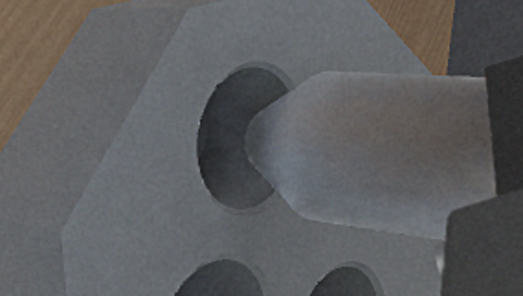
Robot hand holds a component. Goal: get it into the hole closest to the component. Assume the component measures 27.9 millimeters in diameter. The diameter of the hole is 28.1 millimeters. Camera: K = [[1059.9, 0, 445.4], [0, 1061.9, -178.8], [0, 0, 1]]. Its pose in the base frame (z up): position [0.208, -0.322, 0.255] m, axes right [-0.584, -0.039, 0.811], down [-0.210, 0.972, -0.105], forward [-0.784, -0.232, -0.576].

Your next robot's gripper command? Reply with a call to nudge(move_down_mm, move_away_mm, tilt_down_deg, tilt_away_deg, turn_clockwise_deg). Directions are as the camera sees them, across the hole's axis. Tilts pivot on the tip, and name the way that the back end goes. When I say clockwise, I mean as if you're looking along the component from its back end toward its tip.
nudge(-0.1, 0.0, 0, 0, 0)
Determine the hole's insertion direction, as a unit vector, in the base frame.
[0.00, 0.00, -1.00]
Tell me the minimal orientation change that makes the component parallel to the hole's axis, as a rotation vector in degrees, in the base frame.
[0, 0, 0]
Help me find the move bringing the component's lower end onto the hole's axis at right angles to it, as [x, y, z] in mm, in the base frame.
[0.0, -0.1, 0.0]
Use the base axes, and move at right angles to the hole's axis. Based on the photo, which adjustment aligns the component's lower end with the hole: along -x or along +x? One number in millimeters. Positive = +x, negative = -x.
0.0
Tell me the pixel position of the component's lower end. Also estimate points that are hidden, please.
(265, 138)
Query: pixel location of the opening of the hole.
(253, 137)
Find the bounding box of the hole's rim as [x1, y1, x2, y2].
[201, 67, 301, 209]
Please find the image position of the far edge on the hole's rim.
(300, 141)
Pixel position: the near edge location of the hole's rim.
(202, 132)
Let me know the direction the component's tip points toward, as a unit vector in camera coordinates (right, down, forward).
[-0.81, 0.10, 0.58]
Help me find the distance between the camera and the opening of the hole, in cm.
23.1 cm
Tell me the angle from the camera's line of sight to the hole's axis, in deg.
45°
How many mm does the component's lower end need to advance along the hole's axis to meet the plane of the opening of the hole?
3.3 mm
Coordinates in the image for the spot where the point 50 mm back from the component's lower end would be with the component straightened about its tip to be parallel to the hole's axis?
(467, 157)
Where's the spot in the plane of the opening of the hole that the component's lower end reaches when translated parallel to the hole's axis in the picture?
(253, 137)
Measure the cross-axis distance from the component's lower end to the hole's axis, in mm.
0.1 mm
